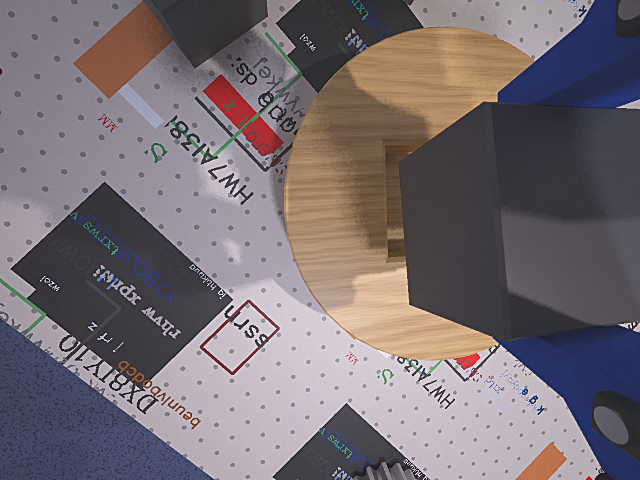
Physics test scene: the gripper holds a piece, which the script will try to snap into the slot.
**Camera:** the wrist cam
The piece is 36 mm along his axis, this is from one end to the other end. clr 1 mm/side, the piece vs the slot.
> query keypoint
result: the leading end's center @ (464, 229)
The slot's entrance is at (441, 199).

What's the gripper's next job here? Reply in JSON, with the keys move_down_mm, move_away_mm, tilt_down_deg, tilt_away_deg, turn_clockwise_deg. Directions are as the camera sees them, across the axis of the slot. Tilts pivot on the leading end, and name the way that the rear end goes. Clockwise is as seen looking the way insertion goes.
{"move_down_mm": -11.5, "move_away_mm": 7.0, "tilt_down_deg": 8, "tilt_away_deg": -3, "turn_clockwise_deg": 0}

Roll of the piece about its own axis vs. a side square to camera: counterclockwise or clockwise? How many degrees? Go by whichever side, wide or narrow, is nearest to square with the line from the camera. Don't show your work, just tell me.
clockwise, 3°
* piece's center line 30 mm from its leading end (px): (560, 218)
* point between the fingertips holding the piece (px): (537, 219)
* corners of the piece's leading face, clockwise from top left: (399, 165), (513, 165), (525, 289), (410, 301)
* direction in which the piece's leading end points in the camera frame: [-0.18, 0.05, 0.98]
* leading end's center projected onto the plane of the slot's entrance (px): (425, 226)
